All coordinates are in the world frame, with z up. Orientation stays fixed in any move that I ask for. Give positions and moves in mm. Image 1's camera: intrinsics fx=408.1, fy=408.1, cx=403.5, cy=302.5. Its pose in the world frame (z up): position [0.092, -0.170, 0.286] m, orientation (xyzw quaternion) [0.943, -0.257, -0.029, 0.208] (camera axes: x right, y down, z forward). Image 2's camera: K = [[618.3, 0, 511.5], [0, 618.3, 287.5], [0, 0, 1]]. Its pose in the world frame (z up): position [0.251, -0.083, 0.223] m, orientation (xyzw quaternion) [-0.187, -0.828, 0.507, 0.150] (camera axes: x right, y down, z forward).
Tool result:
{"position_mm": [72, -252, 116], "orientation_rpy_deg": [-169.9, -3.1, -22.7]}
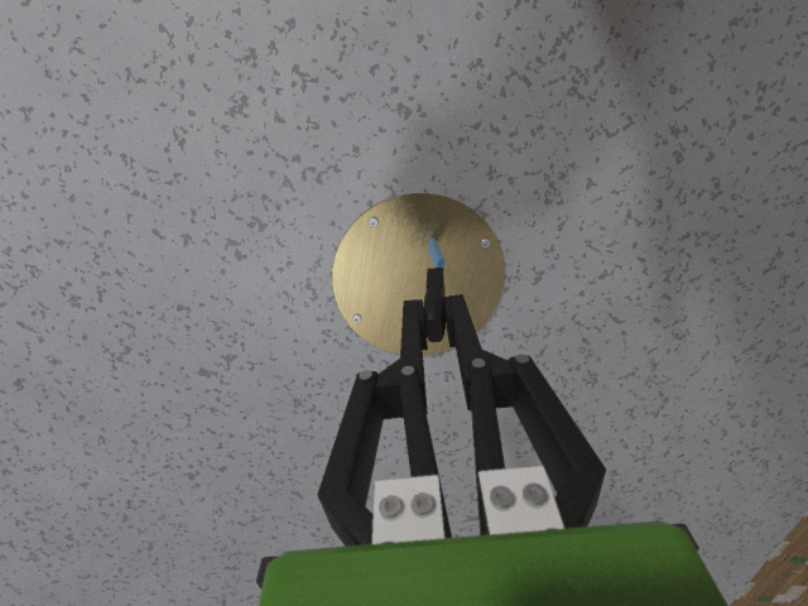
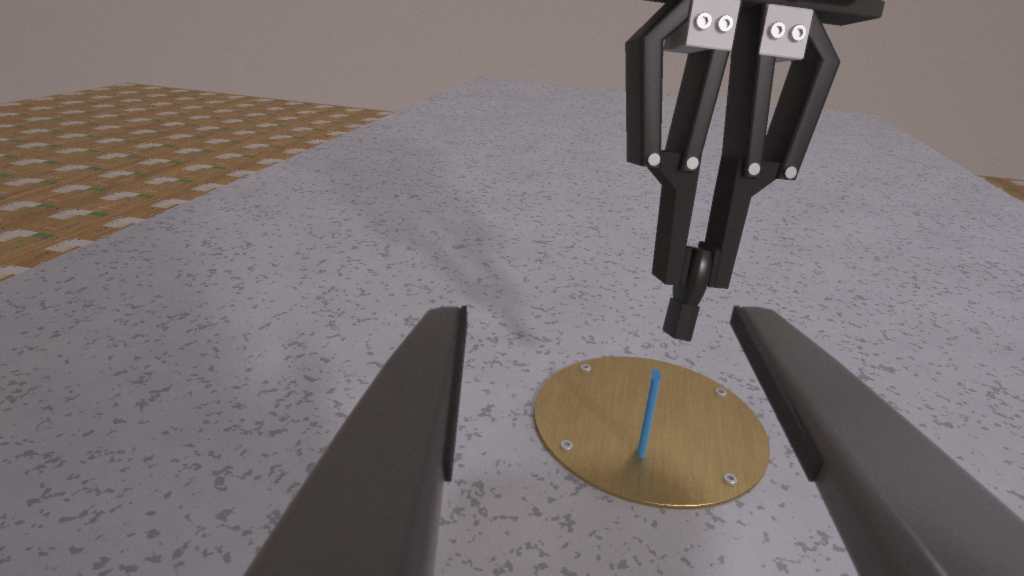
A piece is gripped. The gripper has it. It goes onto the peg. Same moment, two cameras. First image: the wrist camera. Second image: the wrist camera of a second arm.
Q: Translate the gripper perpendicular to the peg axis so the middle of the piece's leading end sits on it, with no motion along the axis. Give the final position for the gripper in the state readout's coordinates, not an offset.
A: [76, -255, 116]
